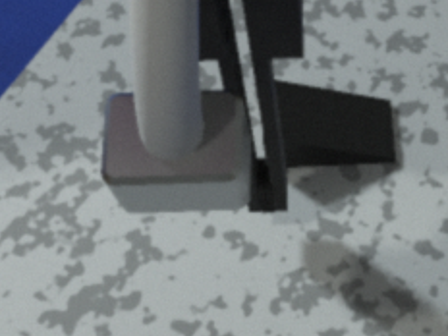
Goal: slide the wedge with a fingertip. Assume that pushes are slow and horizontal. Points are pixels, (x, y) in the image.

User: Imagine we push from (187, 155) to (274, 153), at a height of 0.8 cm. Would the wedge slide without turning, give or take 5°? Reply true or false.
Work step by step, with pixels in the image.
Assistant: In the image, it goes mostly right.
The center of mass is at (313, 126).
The push's line passes below the center of mass.
Pushing right, below the center of mass, turns it counterclockwise.
Answer: false
